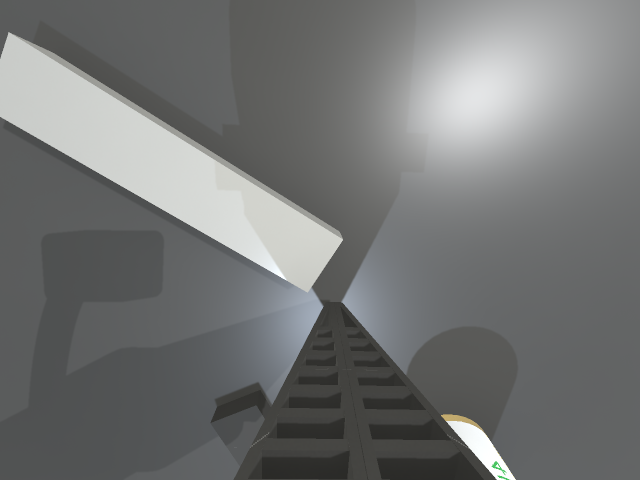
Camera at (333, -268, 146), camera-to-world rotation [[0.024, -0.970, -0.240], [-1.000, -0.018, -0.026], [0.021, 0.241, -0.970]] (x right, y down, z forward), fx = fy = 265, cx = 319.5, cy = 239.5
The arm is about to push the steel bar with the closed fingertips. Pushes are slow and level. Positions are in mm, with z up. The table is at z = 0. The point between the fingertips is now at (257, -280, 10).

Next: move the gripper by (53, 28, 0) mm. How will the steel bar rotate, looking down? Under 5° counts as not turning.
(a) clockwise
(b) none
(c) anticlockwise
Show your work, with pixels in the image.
The push goes from (333, 313) to (282, 221).
In the image, it goes mostly up.
The center of mass is at (186, 178).
The push's line passes right of the center of mass.
Pushing up, right of the center of mass, turns it counterclockwise.
Answer: c

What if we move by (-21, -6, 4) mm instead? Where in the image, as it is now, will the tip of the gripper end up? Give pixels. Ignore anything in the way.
(343, 350)

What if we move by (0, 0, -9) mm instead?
(332, 306)
